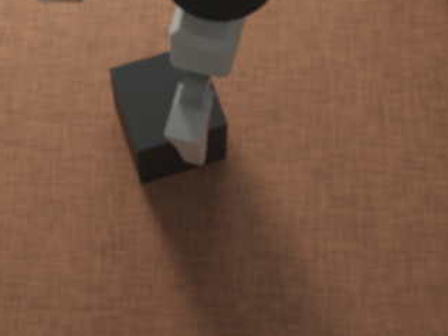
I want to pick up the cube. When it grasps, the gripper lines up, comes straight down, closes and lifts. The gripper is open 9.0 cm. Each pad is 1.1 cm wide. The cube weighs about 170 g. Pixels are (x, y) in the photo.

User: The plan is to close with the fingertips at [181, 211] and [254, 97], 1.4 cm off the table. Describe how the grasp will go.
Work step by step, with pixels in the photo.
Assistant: Way in: clear.
The fingers overlap it by 4.4 cm from their tips.
They meet a corner or a slope.
That's too steep for friction to hold.
Answer: It slips out as the fingers close.
